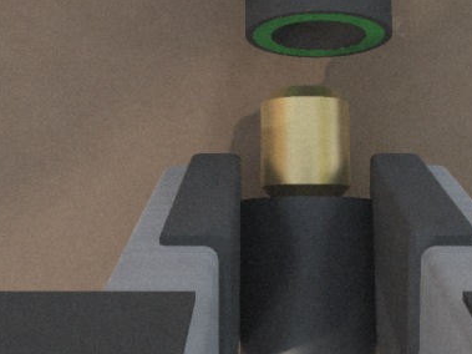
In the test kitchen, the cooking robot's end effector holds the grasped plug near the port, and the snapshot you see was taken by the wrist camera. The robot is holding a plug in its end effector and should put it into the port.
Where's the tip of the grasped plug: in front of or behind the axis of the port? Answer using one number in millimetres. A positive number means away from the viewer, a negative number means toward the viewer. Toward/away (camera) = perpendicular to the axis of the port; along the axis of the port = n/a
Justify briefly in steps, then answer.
Tip at (304, 91), port at (318, 35)
Gap along the axis ≈ 4.8 mm
Pushed straight in, it lands at (304, 55)
Its miss has a component of 19.5 px away from the viewer
Scale that way ≈ 2.44 px/mm
Offset = 19.5 / 2.44 = 8.0 mm
Answer: 8.0

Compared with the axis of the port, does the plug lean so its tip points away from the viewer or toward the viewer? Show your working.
If it were straight, the plug would be seen about 75° from end-on
It's seen about 80° from end-on
Its back end leans 80 - 75 = 5° away from the viewer, so its tip points toward the viewer
Answer: Toward

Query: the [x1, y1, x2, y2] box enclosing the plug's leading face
[274, 85, 335, 96]

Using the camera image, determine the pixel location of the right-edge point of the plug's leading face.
(335, 90)

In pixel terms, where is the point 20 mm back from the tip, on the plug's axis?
(306, 249)

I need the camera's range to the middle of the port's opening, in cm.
11.2 cm

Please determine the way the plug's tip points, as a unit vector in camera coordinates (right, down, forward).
[0.00, -0.98, 0.22]

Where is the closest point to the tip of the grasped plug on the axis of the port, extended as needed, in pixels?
(319, 73)

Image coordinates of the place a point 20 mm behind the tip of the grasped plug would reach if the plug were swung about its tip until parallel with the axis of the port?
(306, 248)
